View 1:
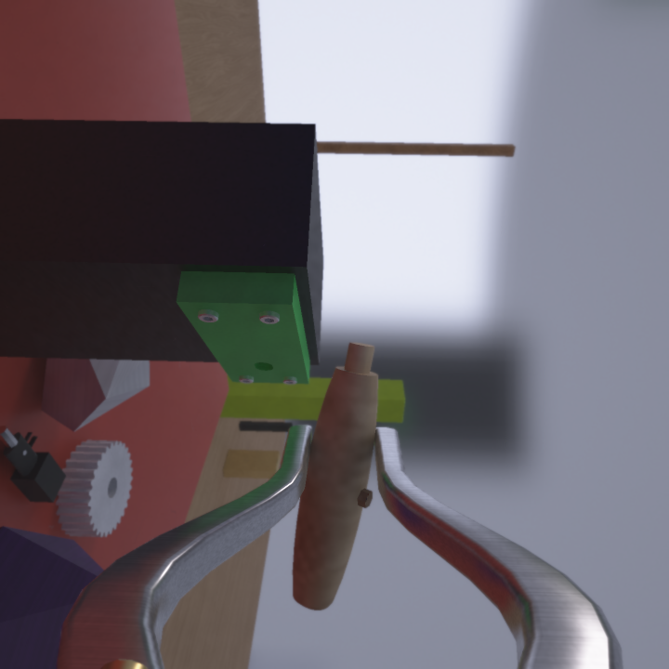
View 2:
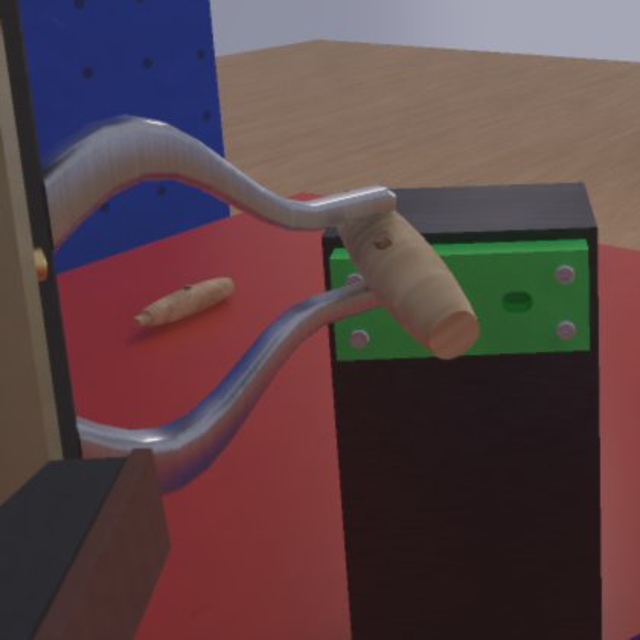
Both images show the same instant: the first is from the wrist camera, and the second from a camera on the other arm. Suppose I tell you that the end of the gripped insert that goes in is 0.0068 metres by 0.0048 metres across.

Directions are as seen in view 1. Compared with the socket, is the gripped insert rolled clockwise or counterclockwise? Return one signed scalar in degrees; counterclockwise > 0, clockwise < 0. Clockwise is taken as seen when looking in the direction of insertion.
25

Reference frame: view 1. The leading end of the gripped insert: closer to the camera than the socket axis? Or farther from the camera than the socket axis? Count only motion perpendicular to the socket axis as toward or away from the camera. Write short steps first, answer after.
View 1: tip at (362, 344), socket at (263, 366)
View 2: tip at (347, 202), socket at (517, 302)
Let g be the gap along the axis, d the offset away from view 1's camera, and s the offset to the right in view 1
s ≈ 23.8 mm
In view 1 it looks -6.4 mm out along the axis: 0.95 g + 0.31 d - 0.03 s = -6.4
In view 2 it looks -35.3 mm across the axis (right is positive): 0.99 d + 0.1 s = -35.3
Solving: g = 6.4 mm, d = -38.1 mm
Answer: closer

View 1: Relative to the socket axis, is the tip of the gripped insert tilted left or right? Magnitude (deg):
7 degrees right

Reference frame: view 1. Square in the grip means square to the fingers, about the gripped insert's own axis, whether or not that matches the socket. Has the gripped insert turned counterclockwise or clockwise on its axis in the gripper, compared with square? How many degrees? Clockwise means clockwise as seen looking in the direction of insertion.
27 degrees counterclockwise

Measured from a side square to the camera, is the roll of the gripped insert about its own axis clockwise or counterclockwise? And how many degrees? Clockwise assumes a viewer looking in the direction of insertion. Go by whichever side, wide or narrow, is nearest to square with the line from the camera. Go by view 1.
25 degrees counterclockwise

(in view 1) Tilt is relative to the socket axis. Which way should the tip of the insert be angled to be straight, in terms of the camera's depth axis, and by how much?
Away from the camera, 26°

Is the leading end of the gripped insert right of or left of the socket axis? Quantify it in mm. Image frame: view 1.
23.8 mm right
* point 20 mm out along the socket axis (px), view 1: (257, 436)
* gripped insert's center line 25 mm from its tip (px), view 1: (340, 456)
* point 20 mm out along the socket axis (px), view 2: (518, 338)
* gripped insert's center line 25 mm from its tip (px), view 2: (388, 252)
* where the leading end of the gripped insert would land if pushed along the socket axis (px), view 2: (351, 194)
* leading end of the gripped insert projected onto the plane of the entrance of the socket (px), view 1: (362, 317)
